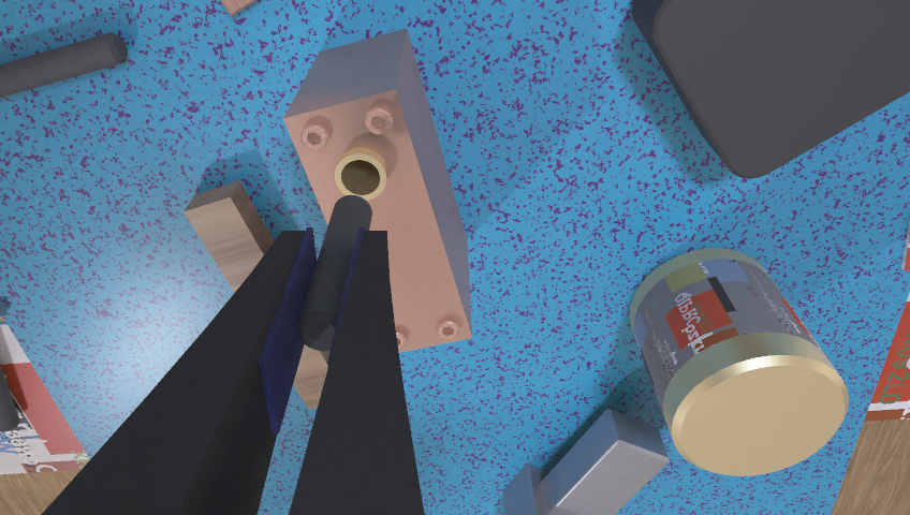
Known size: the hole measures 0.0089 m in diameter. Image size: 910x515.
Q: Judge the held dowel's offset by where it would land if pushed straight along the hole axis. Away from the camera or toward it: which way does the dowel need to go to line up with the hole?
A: toward
